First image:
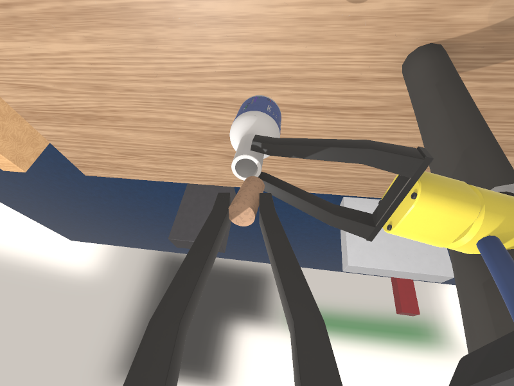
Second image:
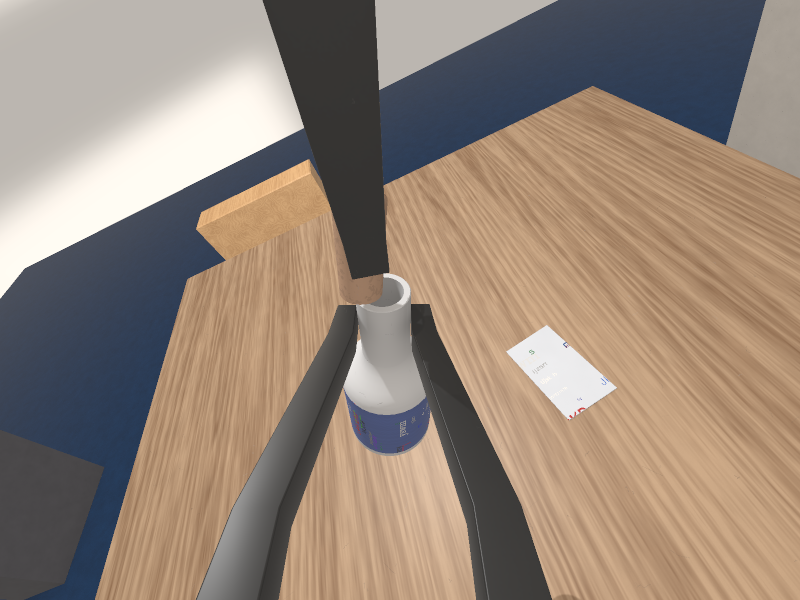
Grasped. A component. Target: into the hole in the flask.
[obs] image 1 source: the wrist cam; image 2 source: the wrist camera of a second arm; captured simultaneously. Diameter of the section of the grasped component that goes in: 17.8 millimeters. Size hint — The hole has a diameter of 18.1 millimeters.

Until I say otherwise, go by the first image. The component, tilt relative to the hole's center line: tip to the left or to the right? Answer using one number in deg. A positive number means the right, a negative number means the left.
7
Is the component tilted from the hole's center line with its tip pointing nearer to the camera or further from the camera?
further
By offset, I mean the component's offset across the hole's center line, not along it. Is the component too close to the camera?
No.
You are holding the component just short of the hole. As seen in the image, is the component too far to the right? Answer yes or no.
Yes
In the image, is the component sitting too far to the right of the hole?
Yes
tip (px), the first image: (254, 185)
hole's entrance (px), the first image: (246, 168)
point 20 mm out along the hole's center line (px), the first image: (242, 182)
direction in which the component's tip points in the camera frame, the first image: [0.21, -0.53, 0.82]
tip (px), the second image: (361, 291)
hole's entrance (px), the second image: (382, 291)
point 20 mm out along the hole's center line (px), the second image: (380, 254)
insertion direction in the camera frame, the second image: [0.01, 0.70, 0.72]
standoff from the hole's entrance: 0.91 cm
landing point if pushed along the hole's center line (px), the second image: (363, 307)
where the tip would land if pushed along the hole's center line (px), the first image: (255, 179)
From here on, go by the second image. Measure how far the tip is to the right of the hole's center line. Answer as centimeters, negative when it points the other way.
-0.89
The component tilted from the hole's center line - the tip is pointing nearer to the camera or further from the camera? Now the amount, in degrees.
7° nearer
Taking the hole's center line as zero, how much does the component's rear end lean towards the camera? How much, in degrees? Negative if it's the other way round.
-7
